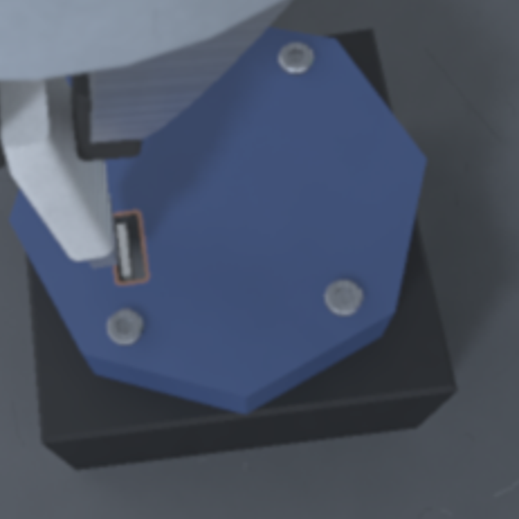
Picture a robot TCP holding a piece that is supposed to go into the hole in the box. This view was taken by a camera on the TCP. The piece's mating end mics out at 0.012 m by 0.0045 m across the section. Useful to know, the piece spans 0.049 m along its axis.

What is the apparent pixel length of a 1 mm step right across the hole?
5.7
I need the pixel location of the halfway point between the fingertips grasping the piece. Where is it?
(39, 136)
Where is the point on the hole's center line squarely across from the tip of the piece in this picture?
(123, 231)
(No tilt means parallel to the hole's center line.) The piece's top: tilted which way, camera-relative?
Away from the camera.
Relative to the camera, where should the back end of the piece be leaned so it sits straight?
Toward the camera
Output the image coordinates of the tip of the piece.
(102, 233)
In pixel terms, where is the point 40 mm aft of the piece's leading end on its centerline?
(40, 126)
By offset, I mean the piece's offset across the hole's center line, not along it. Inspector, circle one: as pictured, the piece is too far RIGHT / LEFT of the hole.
Left
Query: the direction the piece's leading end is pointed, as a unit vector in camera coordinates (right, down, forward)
[0.20, 0.34, 0.92]
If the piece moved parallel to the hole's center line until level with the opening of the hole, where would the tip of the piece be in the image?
(108, 249)
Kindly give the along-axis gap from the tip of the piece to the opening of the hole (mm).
8.3 mm
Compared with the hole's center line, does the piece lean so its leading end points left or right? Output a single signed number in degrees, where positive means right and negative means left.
4
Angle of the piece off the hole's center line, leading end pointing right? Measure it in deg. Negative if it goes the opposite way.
4
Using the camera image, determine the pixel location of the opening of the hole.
(128, 247)
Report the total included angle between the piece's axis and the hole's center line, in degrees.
5 degrees
